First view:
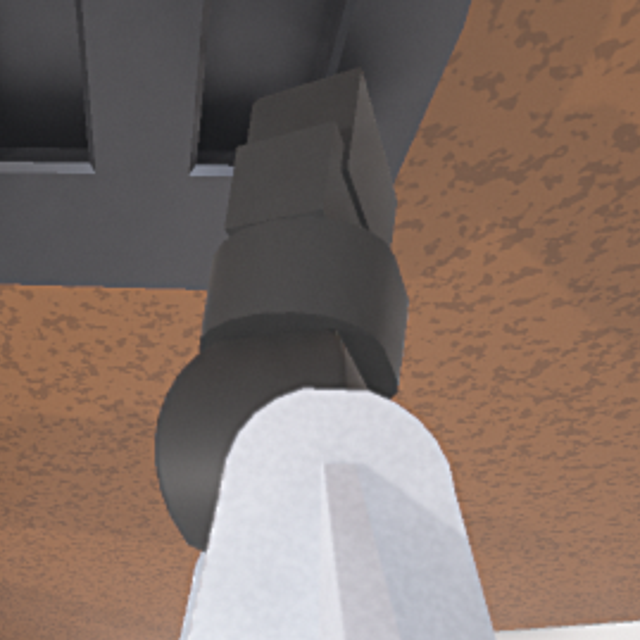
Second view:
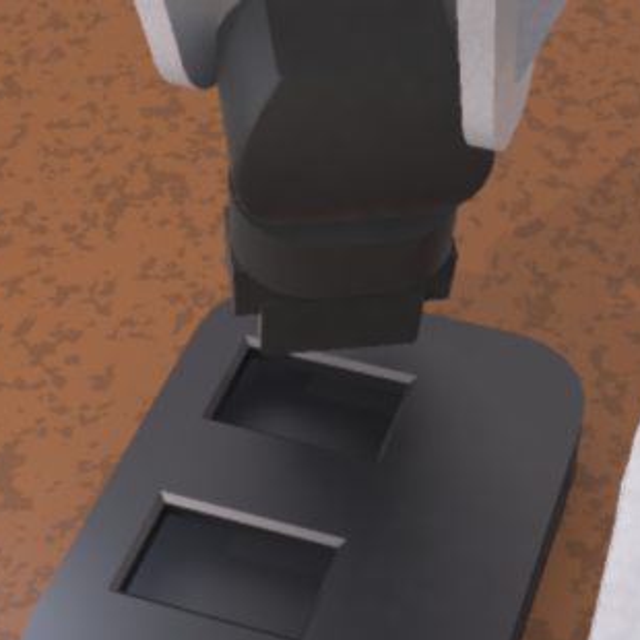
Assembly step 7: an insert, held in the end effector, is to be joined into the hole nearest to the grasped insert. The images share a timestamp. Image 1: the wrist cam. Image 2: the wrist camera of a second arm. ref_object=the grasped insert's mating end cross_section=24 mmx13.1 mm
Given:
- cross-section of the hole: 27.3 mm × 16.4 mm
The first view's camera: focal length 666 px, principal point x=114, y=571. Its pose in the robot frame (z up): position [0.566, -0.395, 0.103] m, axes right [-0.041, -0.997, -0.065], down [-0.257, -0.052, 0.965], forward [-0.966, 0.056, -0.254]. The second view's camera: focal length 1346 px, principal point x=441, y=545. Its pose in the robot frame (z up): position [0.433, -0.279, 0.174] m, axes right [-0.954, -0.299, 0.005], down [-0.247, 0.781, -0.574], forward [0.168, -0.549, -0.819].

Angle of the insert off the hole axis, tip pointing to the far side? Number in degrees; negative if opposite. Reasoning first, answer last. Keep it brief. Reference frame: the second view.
Tip at x=333, y=316
50 mm back along its center line: x=356, y=73
If it were straight, that would be at x=308, y=30
The difference has a component of 39.9 px to the near side
At about 4.93 px/mm, that's 39.9 / 4.93 = 8.1 mm
Its tail end leans asin(8.1 / 50) = 9° that way, so its tip points to the far side
=> 9
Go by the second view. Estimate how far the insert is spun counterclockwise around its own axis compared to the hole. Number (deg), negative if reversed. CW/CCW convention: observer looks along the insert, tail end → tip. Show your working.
Across its tip, its midline runs from x=259, y=322 to x=405, y=310
Matched to the hole, that would run from x=264, y=292 to x=402, y=340
So it's rolled about 29° counterclockwise
=> 29
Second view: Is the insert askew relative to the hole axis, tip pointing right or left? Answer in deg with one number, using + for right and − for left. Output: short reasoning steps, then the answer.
Tip at x=333, y=316
50 mm back along its center line: x=356, y=73
If it were straight, that would be at x=308, y=30
The difference has a component of 42.2 px right
At about 8.1 px/mm, that's 42.2 / 8.1 = 5.2 mm
Its tail end leans asin(5.2 / 50) = 6° that way, so its tip points left
=> -6
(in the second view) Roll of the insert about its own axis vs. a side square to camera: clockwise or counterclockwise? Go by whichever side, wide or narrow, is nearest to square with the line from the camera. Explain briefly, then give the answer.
Across its tip, its midline runs from x=259, y=322 to x=405, y=310
Square to the camera, that would run from x=259, y=308 to x=406, y=324
So it's rolled about 13° counterclockwise
=> Counterclockwise
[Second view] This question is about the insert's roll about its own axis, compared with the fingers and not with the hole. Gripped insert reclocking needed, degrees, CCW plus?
-28°
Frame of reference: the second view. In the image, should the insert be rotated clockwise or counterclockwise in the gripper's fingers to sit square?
clockwise
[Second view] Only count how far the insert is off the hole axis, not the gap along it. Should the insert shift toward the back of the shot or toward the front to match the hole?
Toward the front
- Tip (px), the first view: x=331, y=148
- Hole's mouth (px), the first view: x=263, y=88
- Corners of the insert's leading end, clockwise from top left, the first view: x=258, y=98, x=360, y=66, x=395, y=192, x=309, y=209
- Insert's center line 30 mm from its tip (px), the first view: x=301, y=361
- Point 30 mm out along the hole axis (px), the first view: x=261, y=274
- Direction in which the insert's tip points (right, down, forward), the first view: [0.16, -0.98, 0.09]
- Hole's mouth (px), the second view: x=310, y=396
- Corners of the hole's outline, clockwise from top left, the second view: x=248, y=340, x=409, y=379, x=375, y=456, x=209, y=414
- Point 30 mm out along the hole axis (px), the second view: x=293, y=253
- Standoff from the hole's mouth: 9.0 mm
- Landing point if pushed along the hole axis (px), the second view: x=336, y=356
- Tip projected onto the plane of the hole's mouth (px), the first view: x=330, y=96
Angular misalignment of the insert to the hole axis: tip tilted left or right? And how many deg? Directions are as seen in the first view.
Right, 8°
